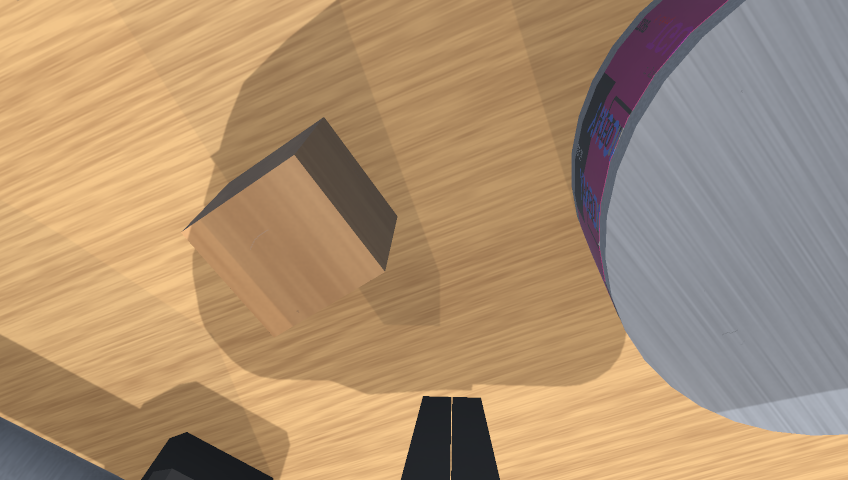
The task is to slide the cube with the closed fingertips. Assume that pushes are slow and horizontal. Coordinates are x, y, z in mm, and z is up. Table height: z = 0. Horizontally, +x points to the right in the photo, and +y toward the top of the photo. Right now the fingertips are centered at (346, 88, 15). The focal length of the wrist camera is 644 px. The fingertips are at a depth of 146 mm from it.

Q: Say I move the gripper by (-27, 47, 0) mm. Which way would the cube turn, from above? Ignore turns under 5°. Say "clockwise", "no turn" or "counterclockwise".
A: counterclockwise
